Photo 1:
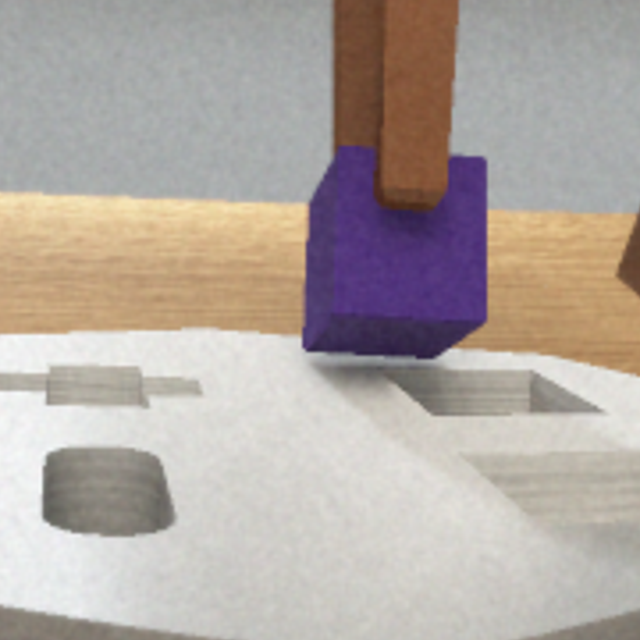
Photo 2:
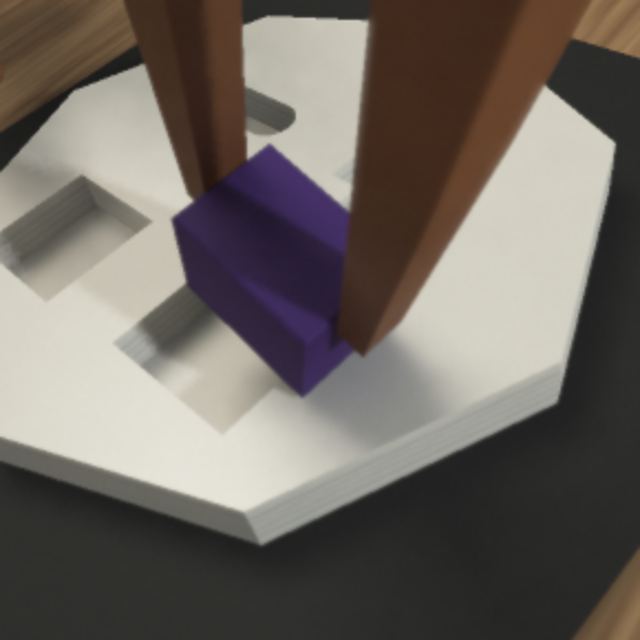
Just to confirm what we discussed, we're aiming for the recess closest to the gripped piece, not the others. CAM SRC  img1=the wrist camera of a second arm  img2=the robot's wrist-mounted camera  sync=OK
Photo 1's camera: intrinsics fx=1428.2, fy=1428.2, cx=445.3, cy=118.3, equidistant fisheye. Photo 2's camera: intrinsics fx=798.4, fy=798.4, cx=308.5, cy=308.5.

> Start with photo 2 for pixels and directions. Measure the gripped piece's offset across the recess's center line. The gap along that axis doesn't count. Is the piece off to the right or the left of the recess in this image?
The right
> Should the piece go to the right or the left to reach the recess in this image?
The left
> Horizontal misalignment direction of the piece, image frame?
right
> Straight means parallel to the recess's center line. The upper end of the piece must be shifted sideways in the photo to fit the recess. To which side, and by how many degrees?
Left, 6.0°
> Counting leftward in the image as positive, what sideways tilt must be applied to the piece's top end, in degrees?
6.0°
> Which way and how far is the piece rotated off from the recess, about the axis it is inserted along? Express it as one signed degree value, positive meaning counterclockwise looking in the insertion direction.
-2.2°
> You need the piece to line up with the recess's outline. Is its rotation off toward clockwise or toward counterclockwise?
It's off toward clockwise.
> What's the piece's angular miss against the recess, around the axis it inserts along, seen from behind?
2.2 degrees clockwise
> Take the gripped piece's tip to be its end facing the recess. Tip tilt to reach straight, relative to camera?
18.1° toward the camera.
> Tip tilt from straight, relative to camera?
18.1° away from the camera.
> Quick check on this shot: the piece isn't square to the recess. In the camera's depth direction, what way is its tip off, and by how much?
Away from the camera, 18.1°
